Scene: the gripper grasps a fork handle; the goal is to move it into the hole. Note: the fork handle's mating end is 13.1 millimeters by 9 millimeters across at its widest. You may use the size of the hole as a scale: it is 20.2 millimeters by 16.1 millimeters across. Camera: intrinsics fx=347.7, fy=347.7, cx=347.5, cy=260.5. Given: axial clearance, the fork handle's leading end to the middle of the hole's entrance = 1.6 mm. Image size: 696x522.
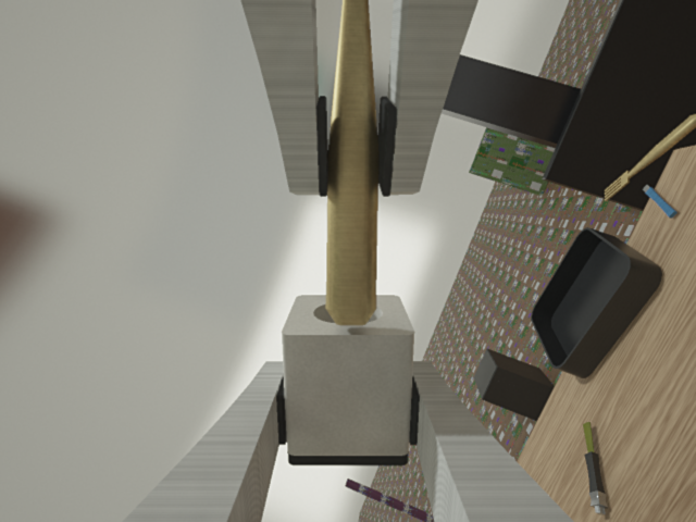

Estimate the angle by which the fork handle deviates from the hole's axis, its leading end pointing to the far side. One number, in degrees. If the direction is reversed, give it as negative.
-13

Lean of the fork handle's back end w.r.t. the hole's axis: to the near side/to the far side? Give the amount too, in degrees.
Far side, 13°

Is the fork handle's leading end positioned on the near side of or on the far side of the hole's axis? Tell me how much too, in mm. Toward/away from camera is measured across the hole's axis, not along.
Near side, 12.0 mm

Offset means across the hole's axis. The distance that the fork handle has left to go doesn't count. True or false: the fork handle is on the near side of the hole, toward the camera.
True

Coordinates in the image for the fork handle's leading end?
[350, 323]

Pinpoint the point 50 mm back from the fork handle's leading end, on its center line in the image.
[353, 128]

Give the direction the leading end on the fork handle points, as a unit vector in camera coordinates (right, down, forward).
[-0.01, 1.00, 0.01]

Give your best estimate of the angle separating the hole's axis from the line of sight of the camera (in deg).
68°

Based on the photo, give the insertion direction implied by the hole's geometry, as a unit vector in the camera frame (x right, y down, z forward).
[0.00, 0.97, 0.24]

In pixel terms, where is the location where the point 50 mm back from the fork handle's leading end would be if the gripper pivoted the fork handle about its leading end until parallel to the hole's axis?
[351, 115]

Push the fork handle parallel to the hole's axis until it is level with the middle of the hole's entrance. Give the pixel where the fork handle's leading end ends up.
[350, 329]
